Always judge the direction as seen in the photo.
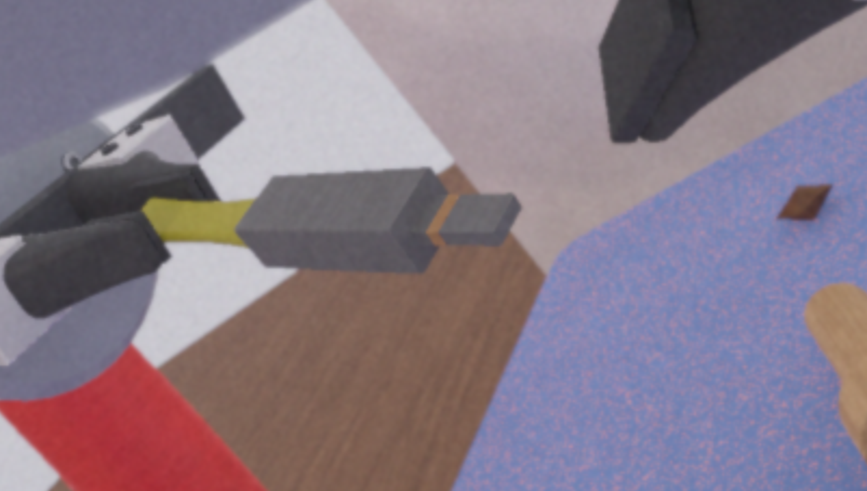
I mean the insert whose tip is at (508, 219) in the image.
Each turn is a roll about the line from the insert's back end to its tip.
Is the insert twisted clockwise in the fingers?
No

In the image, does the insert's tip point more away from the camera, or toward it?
Toward
